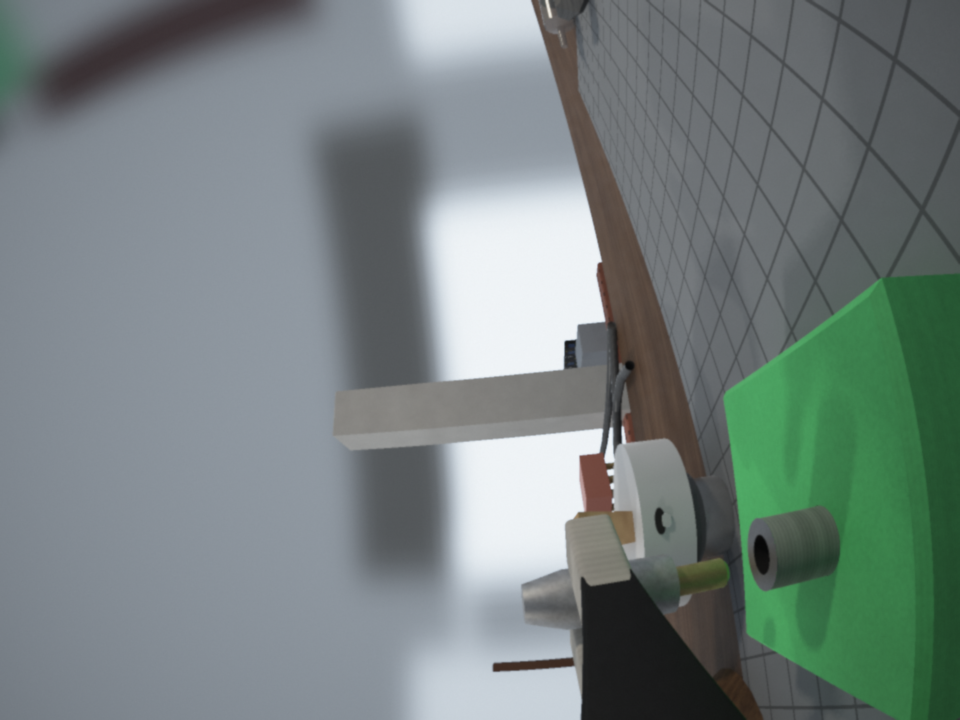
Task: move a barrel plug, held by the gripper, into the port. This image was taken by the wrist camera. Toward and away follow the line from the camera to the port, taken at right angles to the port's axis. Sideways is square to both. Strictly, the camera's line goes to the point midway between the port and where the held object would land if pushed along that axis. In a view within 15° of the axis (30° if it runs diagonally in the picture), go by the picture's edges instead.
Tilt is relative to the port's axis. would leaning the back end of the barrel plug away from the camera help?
yes

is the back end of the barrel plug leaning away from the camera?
no

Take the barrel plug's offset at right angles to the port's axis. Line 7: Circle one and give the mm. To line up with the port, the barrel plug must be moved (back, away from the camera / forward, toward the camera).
Forward, toward the camera, 17.7 mm

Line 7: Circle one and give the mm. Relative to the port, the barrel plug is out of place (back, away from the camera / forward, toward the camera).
Back, away from the camera, 17.7 mm

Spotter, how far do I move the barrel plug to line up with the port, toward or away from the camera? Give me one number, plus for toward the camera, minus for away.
+17.7 mm

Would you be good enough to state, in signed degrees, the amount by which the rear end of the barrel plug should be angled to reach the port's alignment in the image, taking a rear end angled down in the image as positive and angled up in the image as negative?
-2°

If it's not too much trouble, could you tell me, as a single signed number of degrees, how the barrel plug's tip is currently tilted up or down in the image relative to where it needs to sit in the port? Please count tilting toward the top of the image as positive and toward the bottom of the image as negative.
+2°

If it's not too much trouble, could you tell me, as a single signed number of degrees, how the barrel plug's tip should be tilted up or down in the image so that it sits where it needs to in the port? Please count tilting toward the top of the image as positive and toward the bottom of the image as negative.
-2°

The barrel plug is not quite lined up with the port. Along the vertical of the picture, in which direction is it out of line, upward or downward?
Downward

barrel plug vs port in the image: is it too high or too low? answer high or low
low

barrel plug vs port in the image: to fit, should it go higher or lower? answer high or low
high
